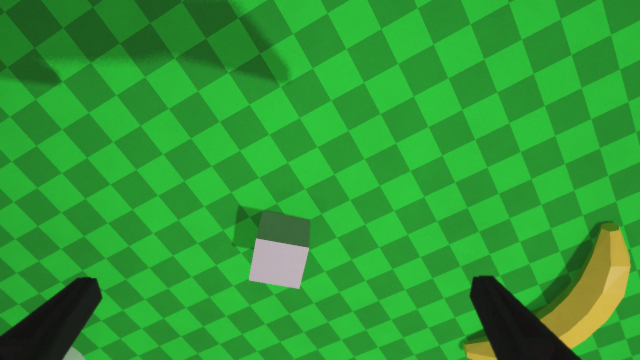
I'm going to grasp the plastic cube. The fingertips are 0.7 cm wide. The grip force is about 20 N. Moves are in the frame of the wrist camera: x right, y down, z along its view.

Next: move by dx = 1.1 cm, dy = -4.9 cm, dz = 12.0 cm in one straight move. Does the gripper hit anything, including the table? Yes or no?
Yes

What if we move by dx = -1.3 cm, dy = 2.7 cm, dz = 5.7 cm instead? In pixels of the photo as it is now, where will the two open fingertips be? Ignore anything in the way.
(142, 322) and (385, 321)

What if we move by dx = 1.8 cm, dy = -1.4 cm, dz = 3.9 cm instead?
(211, 218) and (484, 216)

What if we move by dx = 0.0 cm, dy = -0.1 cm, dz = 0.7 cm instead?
(113, 276) and (461, 275)

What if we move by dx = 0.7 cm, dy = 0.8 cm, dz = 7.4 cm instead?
(206, 264) and (427, 263)
